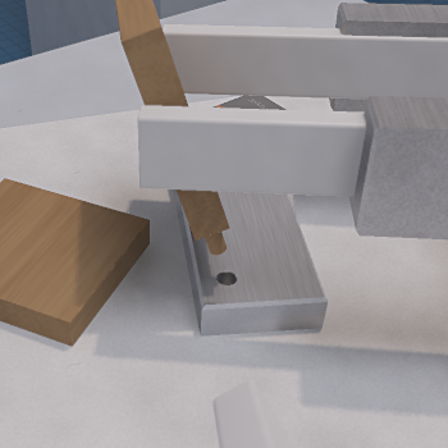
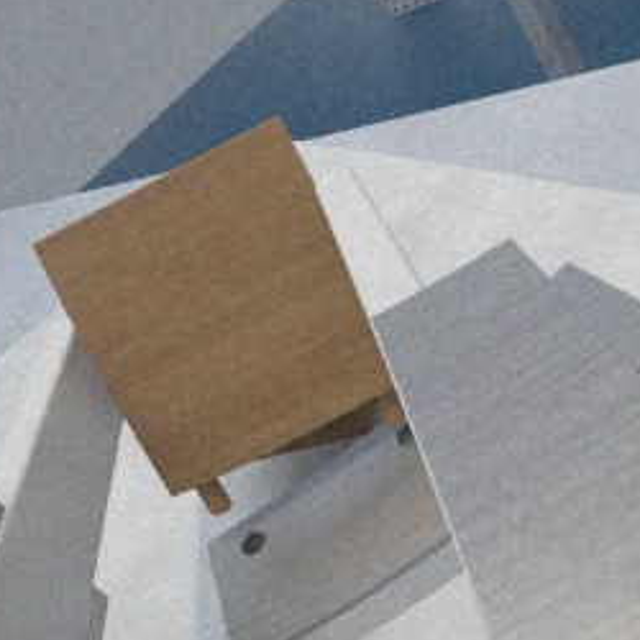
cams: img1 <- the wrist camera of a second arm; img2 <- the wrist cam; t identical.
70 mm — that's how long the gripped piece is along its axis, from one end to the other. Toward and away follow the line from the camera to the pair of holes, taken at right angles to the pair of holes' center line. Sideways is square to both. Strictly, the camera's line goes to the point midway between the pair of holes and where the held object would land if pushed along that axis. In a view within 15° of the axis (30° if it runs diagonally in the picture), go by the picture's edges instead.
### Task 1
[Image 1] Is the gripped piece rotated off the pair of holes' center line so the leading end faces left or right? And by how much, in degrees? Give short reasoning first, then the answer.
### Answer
Leading end at (209, 220)
50 mm back along its center line: (159, 77)
If it were straight, that would be at (218, 78)
The difference has a component of 60.0 px left
At about 3.46 px/mm, that's 60.0 / 3.46 = 17.3 mm
Its tail end leans asin(17.3 / 50) = 20° that way, so its leading end points right
=> 20° right

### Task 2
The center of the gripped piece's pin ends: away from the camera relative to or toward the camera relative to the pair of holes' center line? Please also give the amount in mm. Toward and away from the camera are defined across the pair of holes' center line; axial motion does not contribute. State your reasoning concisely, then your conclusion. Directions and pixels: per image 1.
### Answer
Image 1: leading end at (209, 220), pair of holes at (216, 236)
Image 2: leading end at (310, 468), pair of holes at (330, 491)
Let g be the gap along the axis, d the offset away from image 1's camera, and s the offset to the right in image 1
s ≈ -2.7 mm
In image 1 it looks 5.2 mm out along the axis: 0.78 g + 0.62 d = 5.2
In image 2 it looks 0.7 mm across the axis (right is positive): 0.91 d - 0.41 s = 0.7
Solving: g = 7.0 mm, d = -0.4 mm
=> 0.4 mm toward

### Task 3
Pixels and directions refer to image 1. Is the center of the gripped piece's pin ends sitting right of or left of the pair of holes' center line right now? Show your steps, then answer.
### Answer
Leading end at (209, 220), pair of holes at (216, 236)
Gap along the axis ≈ 7.0 mm
Pushed straight in, it lands at (208, 236)
Its miss has a component of 8.1 px left
Scale that way ≈ 2.97 px/mm
Offset = 8.1 / 2.97 = 2.7 mm
=> left

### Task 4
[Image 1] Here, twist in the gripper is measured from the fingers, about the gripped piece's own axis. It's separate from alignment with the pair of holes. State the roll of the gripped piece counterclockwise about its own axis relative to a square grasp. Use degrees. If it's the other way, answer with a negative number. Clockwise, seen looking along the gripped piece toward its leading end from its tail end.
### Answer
+11

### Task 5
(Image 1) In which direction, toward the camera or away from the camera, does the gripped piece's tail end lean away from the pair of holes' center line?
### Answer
away

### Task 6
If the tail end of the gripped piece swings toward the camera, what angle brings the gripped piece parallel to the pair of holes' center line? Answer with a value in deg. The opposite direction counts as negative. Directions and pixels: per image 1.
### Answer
+7
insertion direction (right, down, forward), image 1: [-0.01, 0.71, 0.70]
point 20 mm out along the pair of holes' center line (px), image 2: (280, 443)
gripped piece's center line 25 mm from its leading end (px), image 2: (257, 373)
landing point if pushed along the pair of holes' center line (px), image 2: (327, 484)

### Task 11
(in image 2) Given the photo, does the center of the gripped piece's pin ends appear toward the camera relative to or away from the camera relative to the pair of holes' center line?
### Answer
away

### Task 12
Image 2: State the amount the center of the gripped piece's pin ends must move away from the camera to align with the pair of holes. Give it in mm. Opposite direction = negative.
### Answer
-2.7
